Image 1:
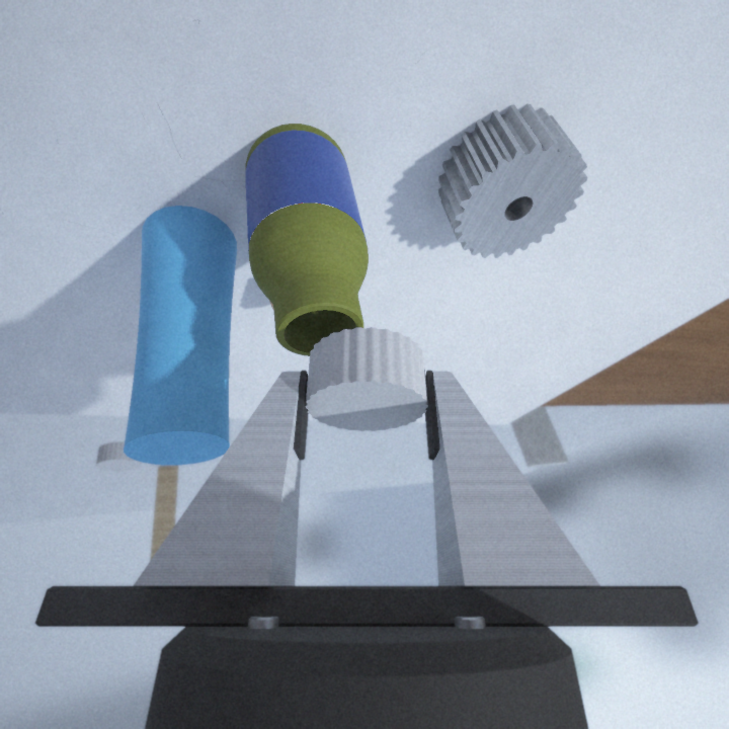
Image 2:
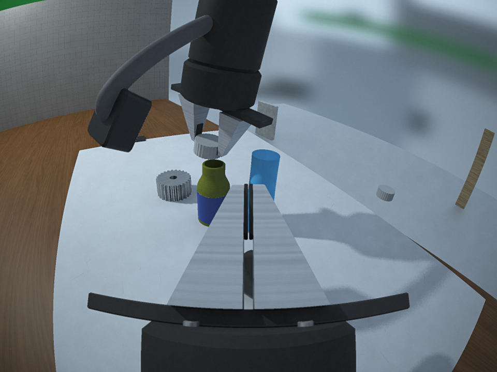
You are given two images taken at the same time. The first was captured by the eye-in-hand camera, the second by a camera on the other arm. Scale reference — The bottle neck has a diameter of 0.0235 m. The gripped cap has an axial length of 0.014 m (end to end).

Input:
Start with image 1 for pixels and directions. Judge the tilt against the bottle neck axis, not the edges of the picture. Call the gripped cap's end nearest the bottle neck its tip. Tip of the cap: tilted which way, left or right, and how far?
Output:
10° to the right
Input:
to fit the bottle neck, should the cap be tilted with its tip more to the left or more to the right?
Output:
left
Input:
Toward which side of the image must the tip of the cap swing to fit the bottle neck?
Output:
Left
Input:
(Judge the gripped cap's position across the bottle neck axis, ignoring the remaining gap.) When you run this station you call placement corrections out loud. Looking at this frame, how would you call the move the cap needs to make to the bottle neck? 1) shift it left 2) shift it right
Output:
1
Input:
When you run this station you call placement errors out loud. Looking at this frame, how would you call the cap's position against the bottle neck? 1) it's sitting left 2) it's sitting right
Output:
2
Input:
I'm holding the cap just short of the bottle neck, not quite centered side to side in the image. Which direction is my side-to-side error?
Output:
Rightward.
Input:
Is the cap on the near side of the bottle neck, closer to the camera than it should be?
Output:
No
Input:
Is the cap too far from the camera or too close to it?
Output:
Too far from the camera, by 3 mm.
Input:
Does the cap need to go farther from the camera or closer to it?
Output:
Closer to the camera, by 3 mm.
